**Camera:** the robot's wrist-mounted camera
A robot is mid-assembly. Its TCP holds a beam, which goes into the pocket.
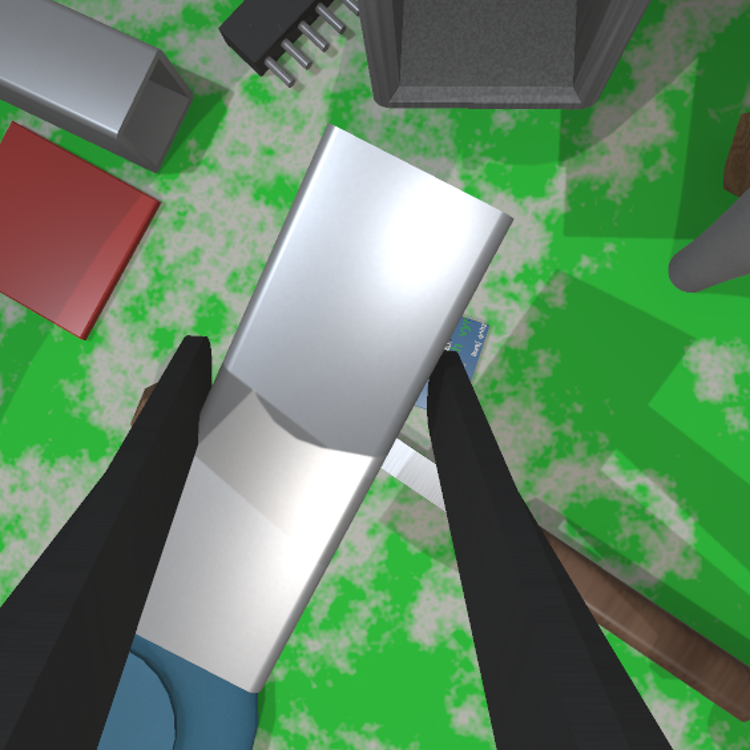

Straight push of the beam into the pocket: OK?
Not yet. Swing the beam's tail end 25 degrees to the right and 15 degrees nearer to the camera, pivoting on its tip. Turn it 2 degrees anticlockwise, as seen from its tail end. Shift the beam 9.9 mm to the right and 3.2 mm nearer to the camera. Then guide it straight in.
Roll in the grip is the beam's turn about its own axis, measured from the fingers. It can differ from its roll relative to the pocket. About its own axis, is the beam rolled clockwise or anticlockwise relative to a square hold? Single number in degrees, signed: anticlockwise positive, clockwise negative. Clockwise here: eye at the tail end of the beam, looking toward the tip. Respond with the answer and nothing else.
+11
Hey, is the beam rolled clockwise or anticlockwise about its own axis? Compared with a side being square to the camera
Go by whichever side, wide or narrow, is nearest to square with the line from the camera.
Anticlockwise
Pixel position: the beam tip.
[424, 179]
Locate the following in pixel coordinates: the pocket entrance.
[493, 50]
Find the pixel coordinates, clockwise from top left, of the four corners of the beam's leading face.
[325, 120], [515, 218], [499, 224], [354, 149]
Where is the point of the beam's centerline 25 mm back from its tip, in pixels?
[356, 317]
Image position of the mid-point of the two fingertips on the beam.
[321, 369]
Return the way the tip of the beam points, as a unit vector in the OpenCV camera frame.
[0.44, -0.86, -0.26]
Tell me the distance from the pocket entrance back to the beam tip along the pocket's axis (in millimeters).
19.3
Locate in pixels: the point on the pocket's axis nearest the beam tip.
[487, 172]
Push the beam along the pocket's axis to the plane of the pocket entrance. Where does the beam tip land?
[430, 61]
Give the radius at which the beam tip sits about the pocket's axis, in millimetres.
10.4
